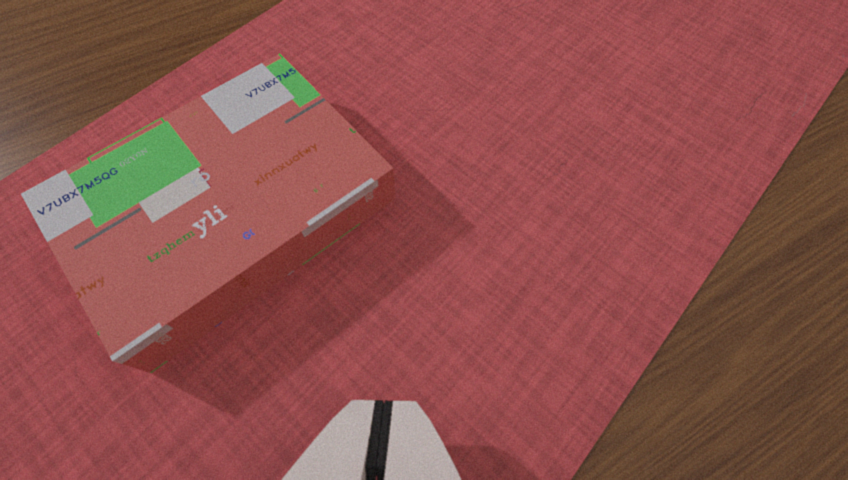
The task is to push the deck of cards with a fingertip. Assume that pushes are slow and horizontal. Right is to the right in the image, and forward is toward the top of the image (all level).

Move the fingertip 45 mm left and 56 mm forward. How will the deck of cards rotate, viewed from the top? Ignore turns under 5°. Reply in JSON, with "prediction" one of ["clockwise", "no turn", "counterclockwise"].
{"prediction": "no turn"}

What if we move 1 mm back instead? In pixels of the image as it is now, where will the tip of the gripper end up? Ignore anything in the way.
(384, 409)
